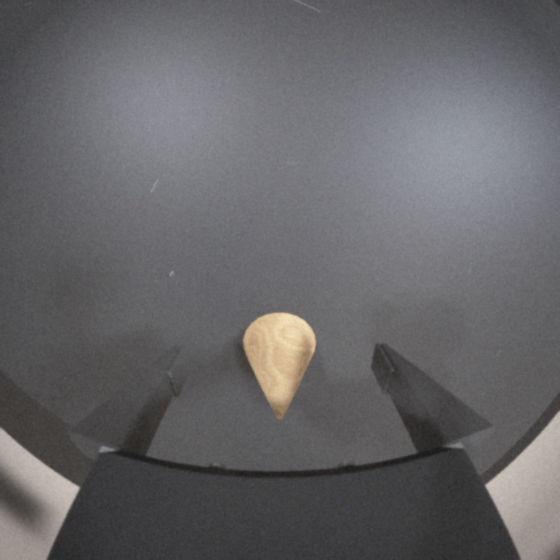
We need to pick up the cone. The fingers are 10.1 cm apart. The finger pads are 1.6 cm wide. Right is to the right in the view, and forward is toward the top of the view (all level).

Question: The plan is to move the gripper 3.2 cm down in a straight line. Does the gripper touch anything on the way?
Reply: No
